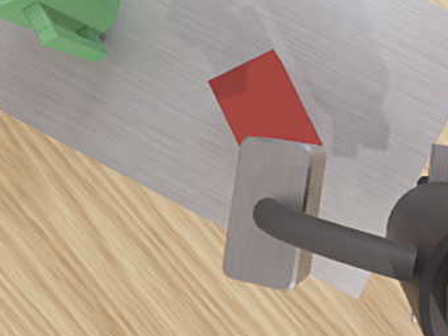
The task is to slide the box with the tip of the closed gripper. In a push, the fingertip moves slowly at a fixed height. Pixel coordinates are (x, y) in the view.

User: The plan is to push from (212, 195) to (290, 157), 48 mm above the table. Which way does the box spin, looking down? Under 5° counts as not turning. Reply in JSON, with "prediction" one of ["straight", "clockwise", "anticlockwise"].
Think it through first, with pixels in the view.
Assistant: In the view, it goes mostly right.
The center of mass is at (269, 115). Projected to the push's height, it's at (265, 113).
The push's line passes below the center of mass.
Pushing right, below the center of mass, turns it counterclockwise.
Answer: {"prediction": "anticlockwise"}
